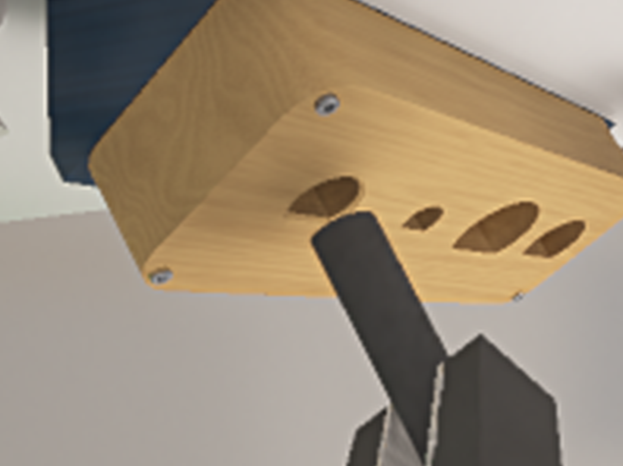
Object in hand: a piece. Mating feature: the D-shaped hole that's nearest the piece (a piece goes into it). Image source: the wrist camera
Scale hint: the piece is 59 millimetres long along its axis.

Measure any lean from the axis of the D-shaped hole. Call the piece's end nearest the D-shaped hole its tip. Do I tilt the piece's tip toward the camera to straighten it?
No.
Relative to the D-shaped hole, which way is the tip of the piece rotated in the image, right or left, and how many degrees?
Right, 2 degrees
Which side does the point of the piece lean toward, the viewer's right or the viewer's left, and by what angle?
The viewer's right, 2°
